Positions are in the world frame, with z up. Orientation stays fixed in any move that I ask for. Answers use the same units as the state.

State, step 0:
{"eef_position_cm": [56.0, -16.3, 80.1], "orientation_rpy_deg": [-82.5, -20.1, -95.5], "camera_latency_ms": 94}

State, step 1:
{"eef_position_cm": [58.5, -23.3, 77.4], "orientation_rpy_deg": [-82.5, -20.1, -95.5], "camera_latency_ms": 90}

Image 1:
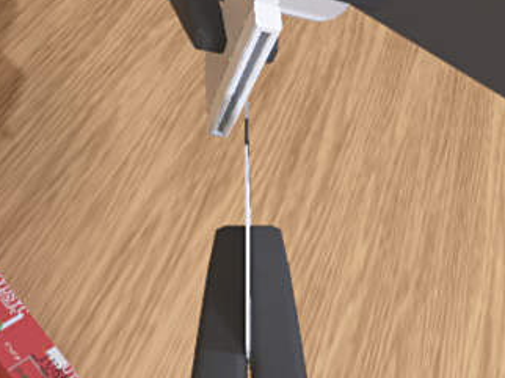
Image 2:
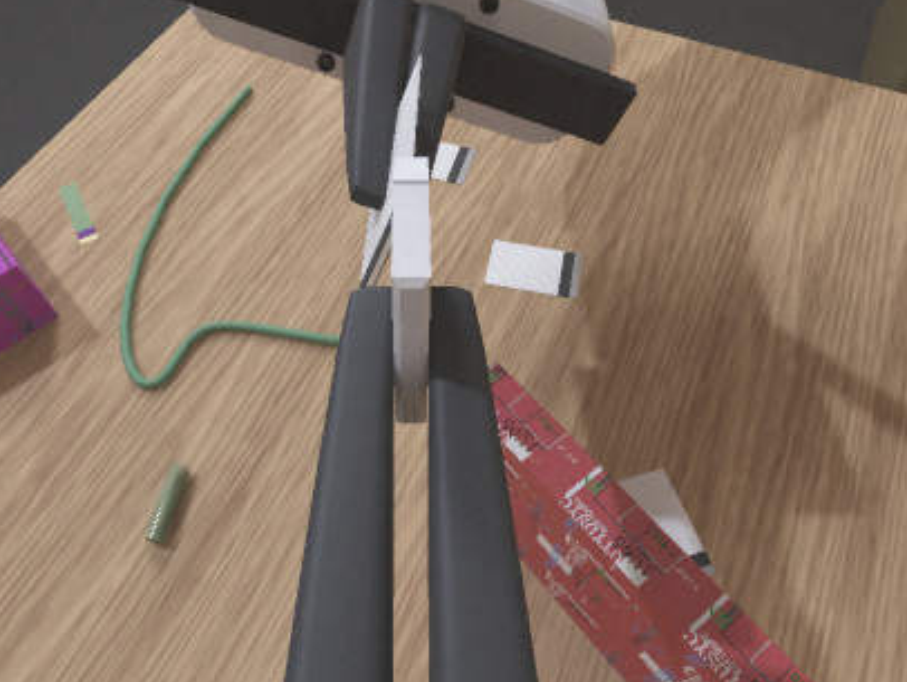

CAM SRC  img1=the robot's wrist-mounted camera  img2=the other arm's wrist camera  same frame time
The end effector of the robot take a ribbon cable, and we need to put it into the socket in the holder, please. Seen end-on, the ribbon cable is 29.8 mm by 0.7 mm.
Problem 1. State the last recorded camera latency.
90 ms
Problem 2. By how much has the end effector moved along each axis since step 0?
[2.5, -7.0, -2.7]
